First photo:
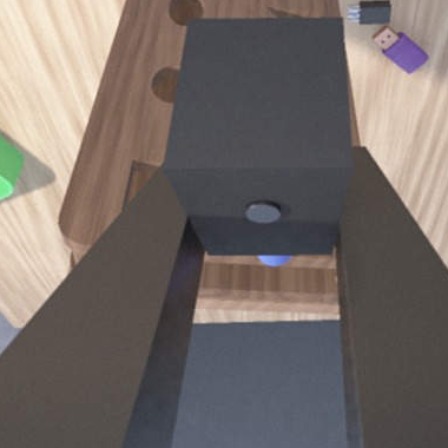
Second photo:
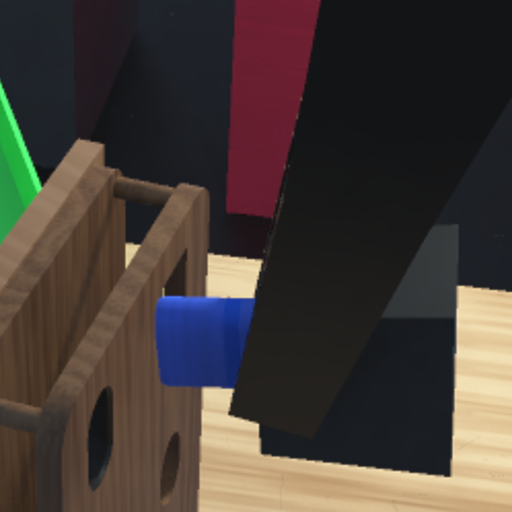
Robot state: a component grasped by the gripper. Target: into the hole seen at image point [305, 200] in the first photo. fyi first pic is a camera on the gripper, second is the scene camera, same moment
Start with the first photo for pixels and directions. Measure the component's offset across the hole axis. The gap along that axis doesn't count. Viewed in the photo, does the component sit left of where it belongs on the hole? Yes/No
Yes
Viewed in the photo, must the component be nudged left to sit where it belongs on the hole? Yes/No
No
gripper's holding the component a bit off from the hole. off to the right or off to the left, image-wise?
to the left
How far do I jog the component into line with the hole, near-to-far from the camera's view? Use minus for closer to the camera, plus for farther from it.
+21.6 mm
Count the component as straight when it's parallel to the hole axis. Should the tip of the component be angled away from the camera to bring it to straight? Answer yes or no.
no
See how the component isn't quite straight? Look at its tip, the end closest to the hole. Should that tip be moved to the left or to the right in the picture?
Left
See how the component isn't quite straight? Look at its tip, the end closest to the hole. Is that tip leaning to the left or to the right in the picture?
Right
